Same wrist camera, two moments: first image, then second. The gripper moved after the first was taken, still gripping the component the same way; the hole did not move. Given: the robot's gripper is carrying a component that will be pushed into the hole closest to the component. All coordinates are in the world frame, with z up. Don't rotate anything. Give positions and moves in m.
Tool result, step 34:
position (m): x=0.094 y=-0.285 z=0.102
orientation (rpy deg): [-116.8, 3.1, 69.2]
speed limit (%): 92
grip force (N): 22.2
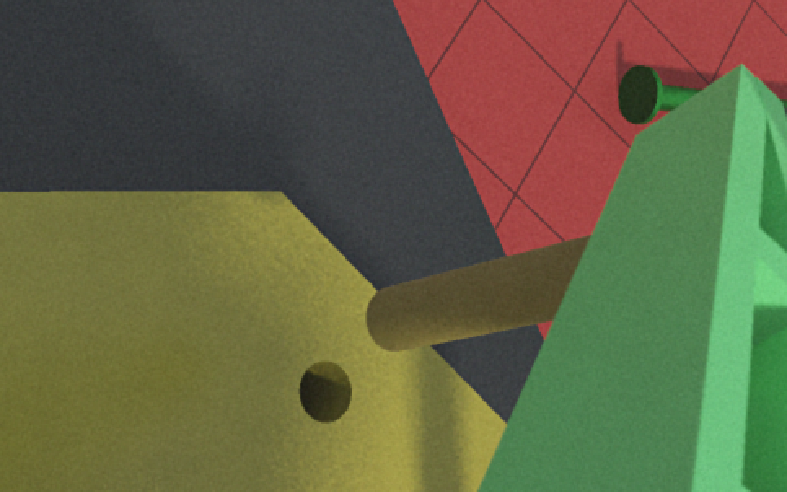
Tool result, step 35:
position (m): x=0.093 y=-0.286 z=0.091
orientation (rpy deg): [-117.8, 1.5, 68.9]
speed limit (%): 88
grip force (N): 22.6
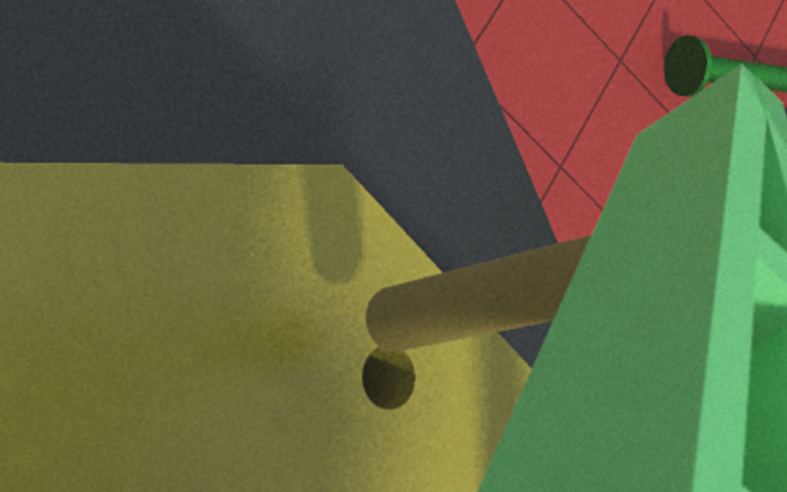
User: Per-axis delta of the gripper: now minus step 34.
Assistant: x=-0.001 y=-0.001 z=-0.011
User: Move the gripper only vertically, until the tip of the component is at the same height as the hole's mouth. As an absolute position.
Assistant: x=0.093 y=-0.286 z=0.083
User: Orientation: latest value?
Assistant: [-117.8, 1.5, 68.9]
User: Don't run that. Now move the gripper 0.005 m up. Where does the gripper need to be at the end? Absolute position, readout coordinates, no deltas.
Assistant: x=0.093 y=-0.286 z=0.096
